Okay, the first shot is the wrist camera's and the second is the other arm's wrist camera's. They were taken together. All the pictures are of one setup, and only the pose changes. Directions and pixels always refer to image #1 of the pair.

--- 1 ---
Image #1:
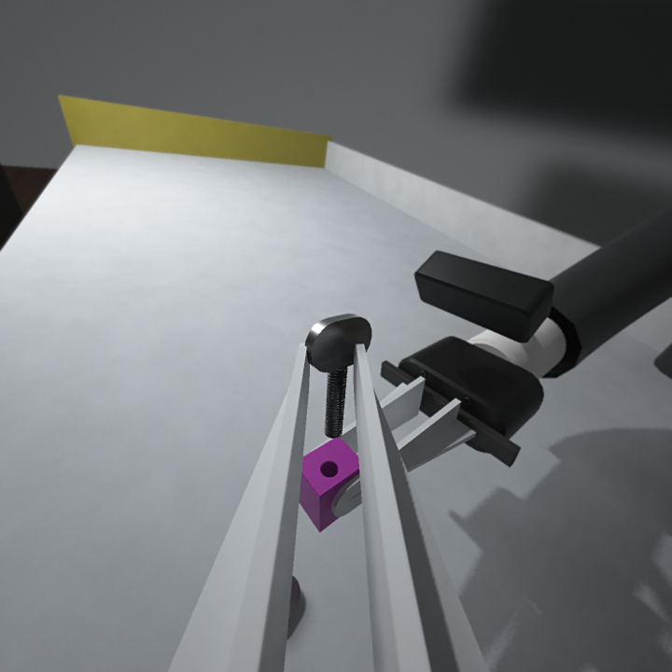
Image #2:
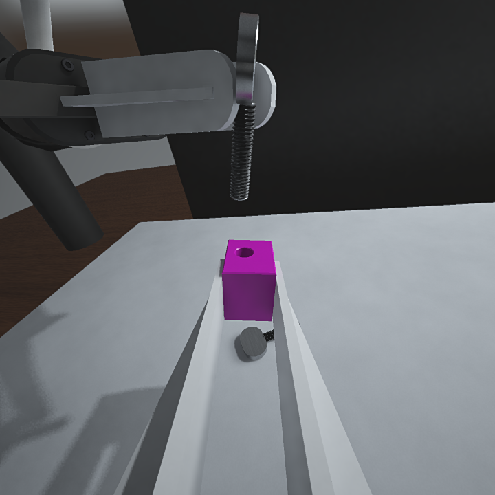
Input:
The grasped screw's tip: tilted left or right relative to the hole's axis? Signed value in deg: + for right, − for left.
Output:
-2

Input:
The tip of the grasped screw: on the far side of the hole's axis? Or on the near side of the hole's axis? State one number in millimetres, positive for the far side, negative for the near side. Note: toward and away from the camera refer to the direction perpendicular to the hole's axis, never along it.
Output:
-2

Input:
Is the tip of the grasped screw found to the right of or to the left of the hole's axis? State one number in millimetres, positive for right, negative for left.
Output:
1

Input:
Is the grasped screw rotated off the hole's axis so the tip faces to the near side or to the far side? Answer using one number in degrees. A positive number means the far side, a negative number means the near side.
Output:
-7
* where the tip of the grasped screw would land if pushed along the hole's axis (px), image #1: (332, 472)
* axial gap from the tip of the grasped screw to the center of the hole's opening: 27 mm

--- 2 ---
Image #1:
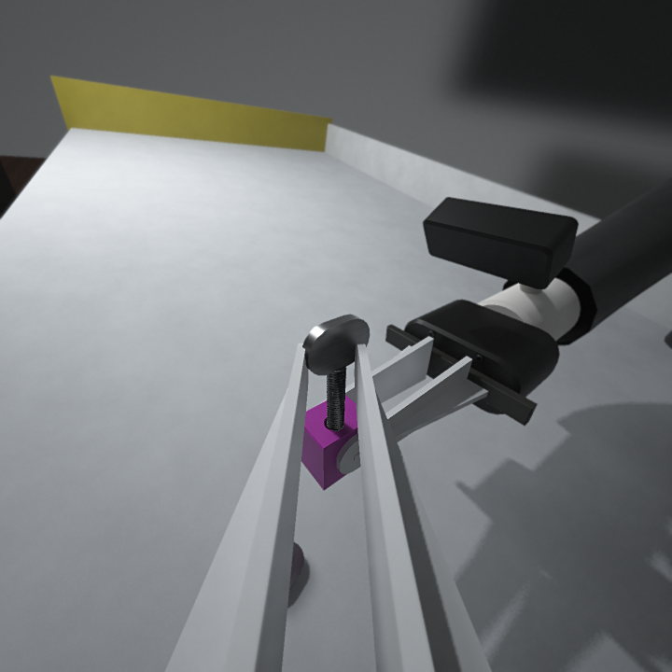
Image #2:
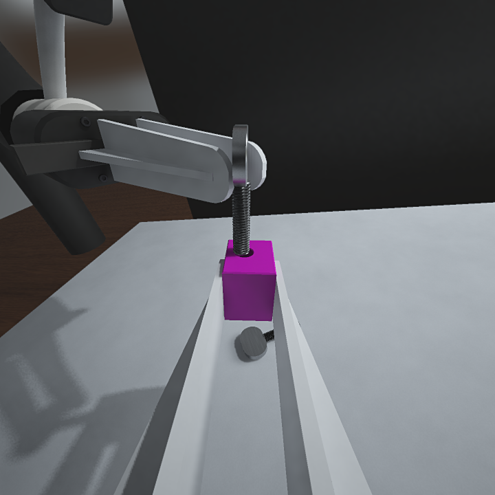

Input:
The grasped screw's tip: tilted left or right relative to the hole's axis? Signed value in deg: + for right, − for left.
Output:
0

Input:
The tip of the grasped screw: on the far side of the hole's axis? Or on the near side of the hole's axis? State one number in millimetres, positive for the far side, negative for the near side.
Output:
-1

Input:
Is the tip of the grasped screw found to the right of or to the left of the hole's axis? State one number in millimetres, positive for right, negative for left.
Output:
1

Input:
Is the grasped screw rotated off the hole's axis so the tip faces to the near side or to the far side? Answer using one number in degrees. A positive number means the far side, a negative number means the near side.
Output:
0
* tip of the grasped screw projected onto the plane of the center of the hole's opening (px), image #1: (335, 425)
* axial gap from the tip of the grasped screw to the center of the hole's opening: 0 mm

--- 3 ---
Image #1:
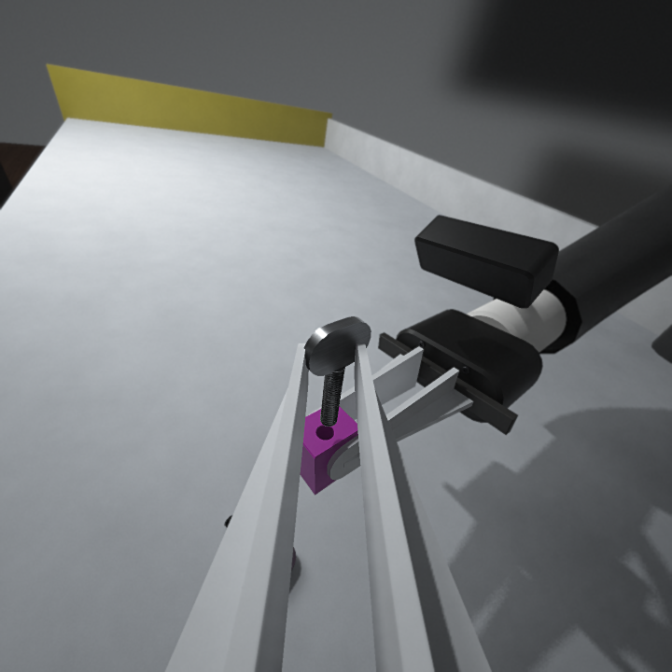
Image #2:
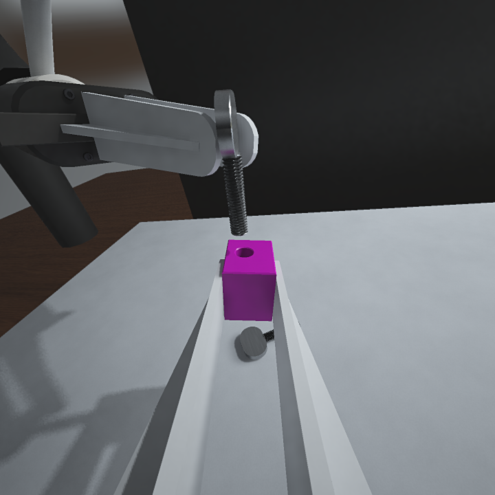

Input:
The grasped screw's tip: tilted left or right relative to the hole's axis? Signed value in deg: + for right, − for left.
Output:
-4

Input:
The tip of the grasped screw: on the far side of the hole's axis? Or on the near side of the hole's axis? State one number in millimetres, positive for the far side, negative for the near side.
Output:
-2

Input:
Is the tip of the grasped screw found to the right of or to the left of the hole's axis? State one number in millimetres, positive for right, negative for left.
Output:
1

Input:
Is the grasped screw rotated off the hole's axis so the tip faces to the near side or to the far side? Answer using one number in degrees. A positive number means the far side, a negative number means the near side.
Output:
3
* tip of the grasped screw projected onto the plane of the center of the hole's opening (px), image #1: (328, 435)
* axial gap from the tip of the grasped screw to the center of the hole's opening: 11 mm

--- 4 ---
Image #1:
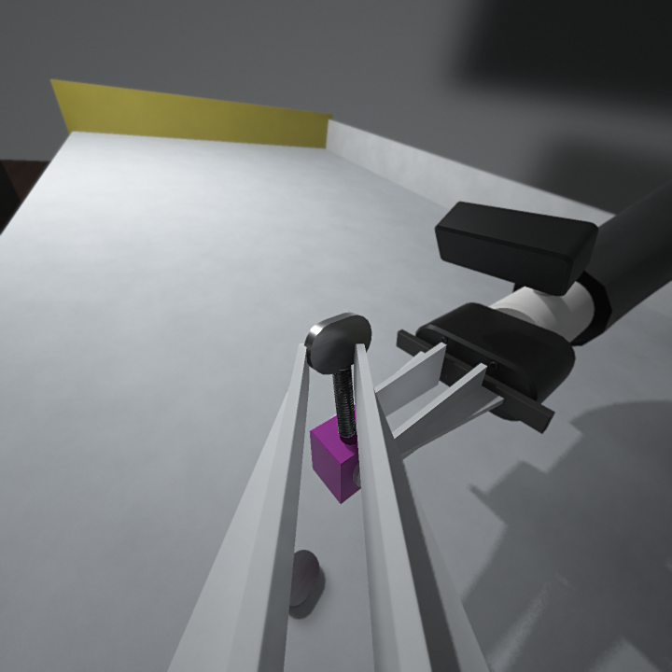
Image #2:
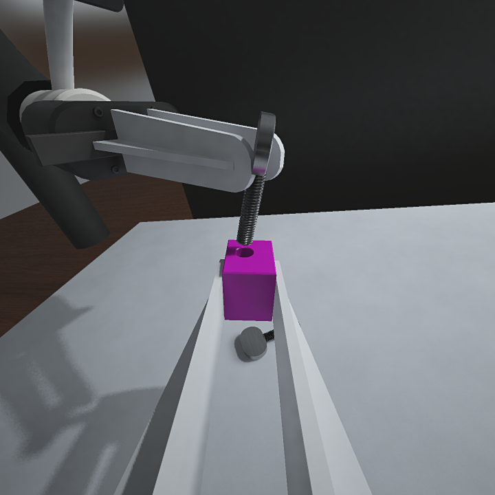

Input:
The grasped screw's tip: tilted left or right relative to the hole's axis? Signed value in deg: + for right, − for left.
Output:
5

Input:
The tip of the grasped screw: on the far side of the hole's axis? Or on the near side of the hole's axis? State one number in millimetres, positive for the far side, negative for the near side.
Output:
-1

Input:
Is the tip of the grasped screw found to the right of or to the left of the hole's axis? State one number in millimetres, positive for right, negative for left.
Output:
-1

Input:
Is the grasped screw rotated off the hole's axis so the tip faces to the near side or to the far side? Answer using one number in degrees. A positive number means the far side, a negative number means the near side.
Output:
-7
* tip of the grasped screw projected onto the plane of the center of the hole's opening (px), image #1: (346, 438)
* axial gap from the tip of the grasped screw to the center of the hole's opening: 5 mm

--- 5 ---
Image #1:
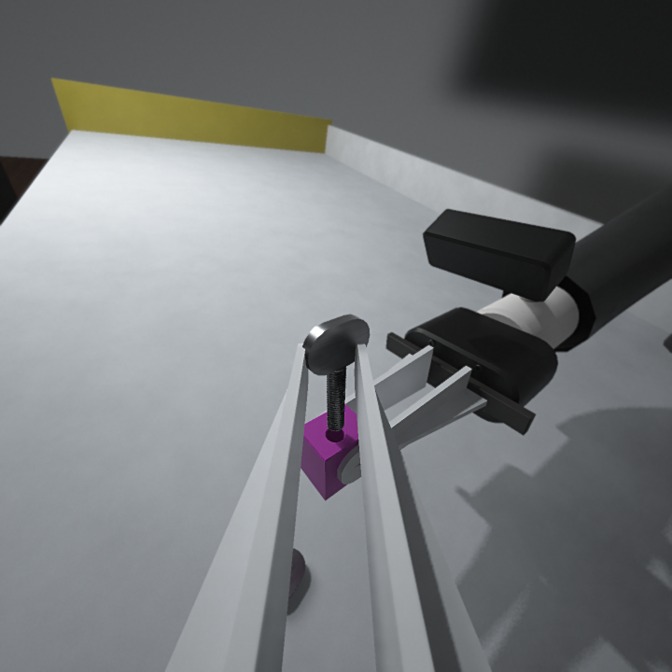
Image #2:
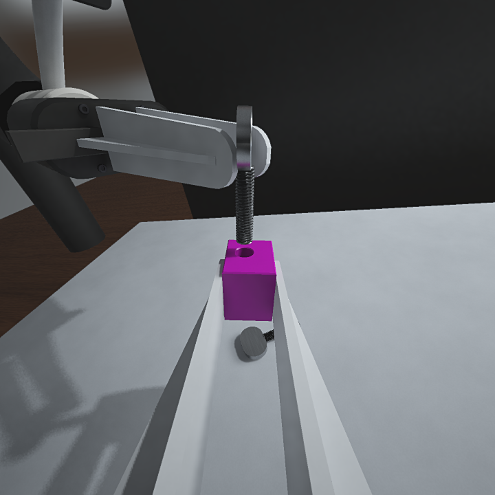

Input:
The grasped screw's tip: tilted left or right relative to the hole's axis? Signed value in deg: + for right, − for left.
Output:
0

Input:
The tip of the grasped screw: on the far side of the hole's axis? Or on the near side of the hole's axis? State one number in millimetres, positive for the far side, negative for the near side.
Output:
0

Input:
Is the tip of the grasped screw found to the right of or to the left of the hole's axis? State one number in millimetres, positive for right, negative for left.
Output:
0

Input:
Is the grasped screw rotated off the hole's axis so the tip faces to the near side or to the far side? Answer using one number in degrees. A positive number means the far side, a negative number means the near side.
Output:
0
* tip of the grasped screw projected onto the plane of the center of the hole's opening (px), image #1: (335, 434)
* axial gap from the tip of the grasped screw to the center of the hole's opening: 6 mm

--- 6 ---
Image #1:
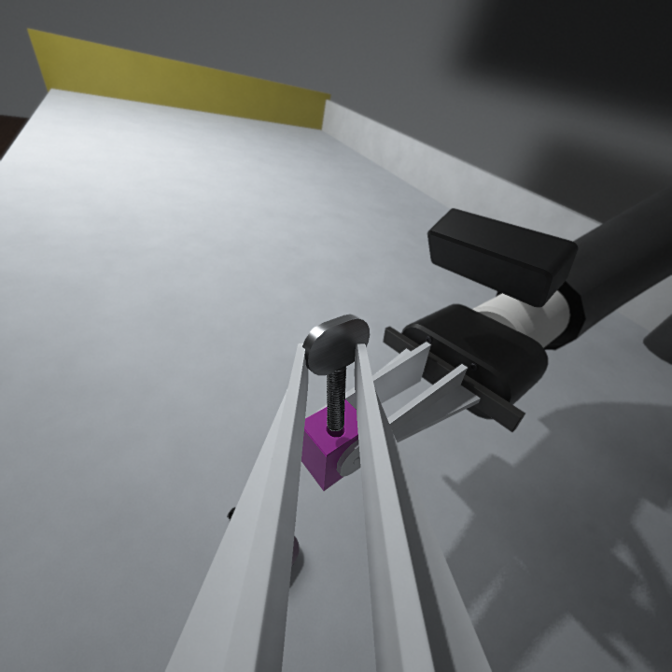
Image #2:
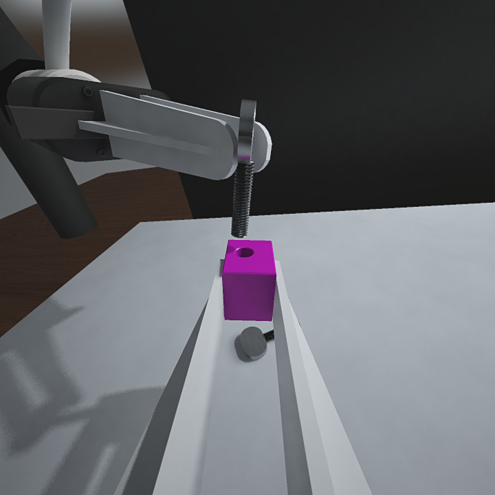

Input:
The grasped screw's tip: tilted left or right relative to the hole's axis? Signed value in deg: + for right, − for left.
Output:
3

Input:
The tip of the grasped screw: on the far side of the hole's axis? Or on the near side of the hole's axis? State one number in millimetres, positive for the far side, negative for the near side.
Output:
-4

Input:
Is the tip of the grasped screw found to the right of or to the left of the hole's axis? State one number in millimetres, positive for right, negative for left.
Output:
0

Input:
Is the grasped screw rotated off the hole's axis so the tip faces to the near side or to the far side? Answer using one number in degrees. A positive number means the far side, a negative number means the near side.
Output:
-3
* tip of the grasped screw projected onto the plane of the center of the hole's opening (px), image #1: (334, 435)
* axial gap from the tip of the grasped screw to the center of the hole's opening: 8 mm
